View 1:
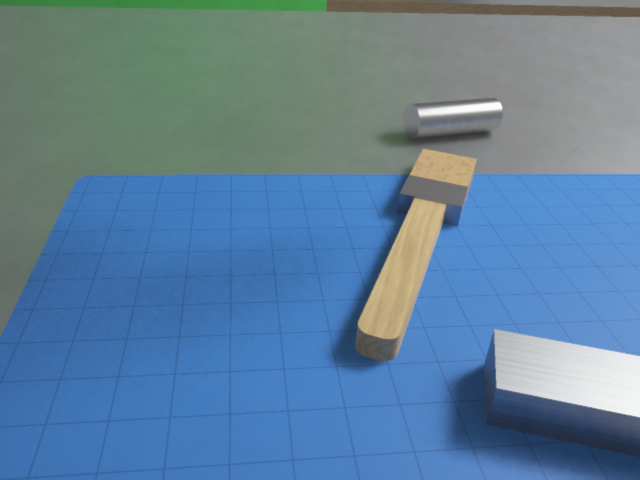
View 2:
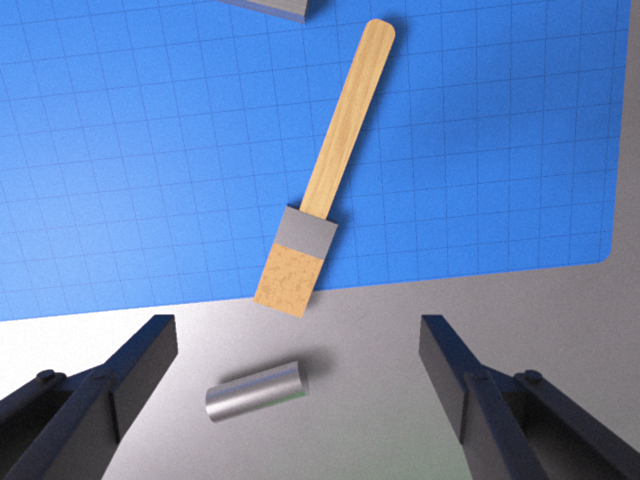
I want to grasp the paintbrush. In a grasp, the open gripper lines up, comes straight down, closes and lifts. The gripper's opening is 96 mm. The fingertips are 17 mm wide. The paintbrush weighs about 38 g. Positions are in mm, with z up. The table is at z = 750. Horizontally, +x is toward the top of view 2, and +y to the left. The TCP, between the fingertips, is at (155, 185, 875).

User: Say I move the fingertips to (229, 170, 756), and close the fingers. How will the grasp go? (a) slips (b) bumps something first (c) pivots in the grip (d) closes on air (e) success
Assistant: e

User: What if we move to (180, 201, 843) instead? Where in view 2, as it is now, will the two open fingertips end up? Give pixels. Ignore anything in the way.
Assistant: (160, 251) and (371, 251)

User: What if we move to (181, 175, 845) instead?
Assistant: (216, 248) and (428, 248)

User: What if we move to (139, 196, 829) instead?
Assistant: (188, 319) and (374, 319)

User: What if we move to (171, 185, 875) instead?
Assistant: (173, 296) and (422, 296)
